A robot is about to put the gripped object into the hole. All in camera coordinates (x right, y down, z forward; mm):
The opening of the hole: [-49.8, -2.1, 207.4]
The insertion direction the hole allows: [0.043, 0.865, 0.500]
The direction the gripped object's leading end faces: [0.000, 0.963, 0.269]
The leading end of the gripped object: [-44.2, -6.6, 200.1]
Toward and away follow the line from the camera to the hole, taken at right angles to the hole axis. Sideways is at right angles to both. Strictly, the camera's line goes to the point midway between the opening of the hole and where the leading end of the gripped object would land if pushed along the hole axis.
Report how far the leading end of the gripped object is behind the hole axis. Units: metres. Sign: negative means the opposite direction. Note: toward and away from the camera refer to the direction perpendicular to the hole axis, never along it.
-0.0056
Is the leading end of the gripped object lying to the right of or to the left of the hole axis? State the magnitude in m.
0.0046 m right
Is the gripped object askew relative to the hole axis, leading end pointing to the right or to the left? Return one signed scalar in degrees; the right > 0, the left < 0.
-6
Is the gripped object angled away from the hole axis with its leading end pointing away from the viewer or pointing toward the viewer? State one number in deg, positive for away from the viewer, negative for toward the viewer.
-13
